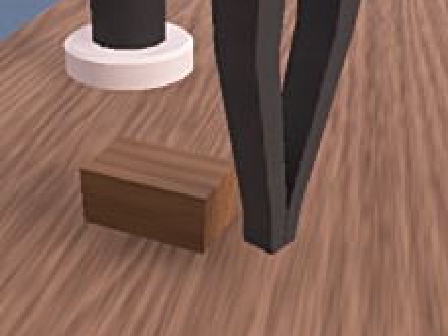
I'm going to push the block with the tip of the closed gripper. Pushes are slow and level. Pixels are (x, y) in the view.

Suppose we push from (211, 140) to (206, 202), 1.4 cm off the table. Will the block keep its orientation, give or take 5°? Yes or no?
No
